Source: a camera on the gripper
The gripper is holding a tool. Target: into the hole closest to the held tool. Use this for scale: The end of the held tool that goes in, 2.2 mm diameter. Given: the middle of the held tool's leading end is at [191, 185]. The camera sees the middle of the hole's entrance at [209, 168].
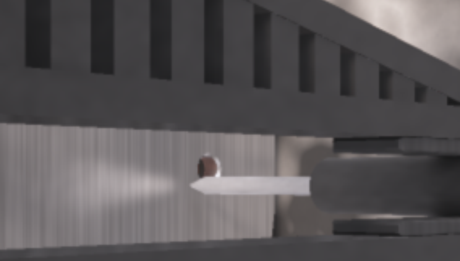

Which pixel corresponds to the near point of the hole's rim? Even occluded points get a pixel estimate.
[198, 168]
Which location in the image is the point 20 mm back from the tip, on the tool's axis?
[293, 185]
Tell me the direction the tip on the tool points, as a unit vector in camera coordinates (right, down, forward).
[-0.77, 0.00, 0.64]
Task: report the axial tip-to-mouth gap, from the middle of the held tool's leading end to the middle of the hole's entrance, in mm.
1.4
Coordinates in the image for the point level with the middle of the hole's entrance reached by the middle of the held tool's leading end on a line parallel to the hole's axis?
[183, 185]
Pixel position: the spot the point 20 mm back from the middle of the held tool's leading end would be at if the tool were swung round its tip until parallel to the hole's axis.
[303, 185]
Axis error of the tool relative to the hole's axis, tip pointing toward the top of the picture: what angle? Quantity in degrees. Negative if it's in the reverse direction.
0.1
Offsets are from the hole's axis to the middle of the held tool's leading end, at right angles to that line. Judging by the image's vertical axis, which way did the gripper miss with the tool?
Down
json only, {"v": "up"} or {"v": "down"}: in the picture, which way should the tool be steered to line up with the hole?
{"v": "up"}
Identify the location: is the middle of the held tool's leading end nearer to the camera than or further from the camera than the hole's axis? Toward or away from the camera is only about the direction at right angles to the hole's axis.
nearer
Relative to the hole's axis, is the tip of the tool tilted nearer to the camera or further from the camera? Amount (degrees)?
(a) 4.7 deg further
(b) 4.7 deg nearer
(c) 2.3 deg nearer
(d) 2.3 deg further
a
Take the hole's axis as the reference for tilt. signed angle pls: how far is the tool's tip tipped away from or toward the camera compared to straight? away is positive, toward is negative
+4.7°
